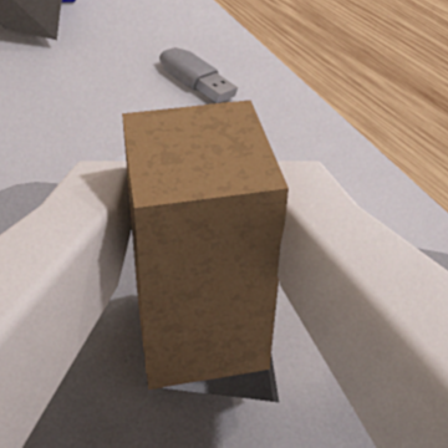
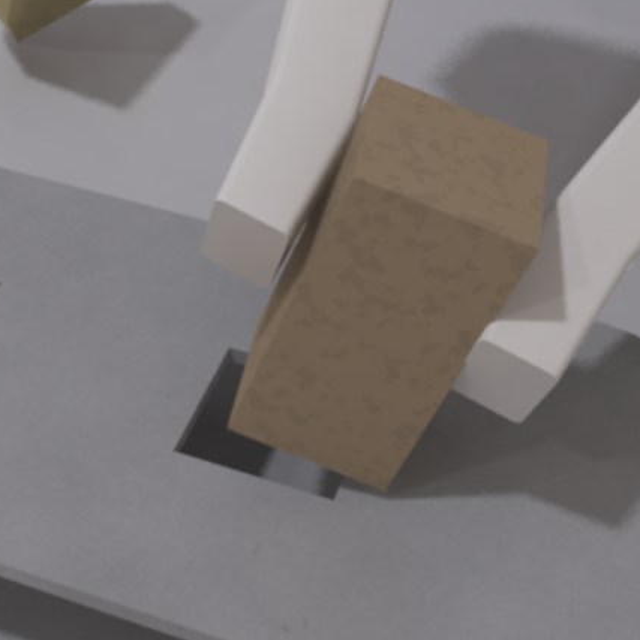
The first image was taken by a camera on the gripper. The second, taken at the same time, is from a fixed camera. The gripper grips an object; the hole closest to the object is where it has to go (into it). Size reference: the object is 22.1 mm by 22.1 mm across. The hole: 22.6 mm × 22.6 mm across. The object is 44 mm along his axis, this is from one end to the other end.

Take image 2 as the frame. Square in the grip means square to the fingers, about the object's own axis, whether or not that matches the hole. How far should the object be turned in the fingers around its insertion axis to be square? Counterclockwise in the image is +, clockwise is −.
-10°
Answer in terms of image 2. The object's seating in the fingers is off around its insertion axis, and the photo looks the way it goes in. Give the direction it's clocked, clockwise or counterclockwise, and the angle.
counterclockwise, 10°
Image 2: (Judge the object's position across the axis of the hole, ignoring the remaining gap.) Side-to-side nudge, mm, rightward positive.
-5.2 mm
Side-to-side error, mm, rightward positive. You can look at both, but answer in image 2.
5.2 mm
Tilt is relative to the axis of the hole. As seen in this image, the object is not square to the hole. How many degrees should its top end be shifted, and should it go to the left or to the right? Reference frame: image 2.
16 degrees, to the left
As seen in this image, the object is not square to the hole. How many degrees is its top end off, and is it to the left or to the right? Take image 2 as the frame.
16 degrees, to the right
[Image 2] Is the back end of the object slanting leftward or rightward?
It slants rightward.
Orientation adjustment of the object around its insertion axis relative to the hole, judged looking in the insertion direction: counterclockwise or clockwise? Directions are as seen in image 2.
clockwise
